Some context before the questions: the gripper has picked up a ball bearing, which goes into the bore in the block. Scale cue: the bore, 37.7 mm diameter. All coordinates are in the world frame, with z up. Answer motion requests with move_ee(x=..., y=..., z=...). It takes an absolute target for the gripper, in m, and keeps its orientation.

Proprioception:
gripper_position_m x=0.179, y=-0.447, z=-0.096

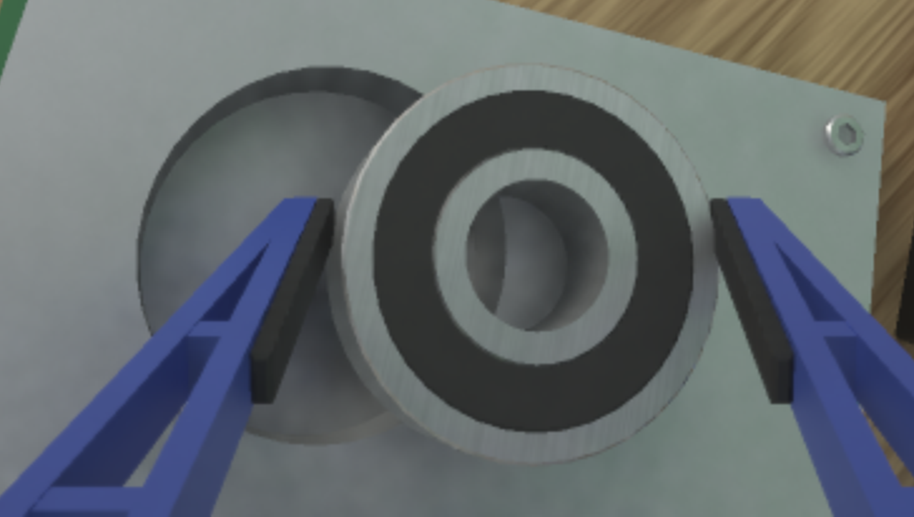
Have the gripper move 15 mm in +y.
move_ee(x=0.179, y=-0.432, z=-0.096)
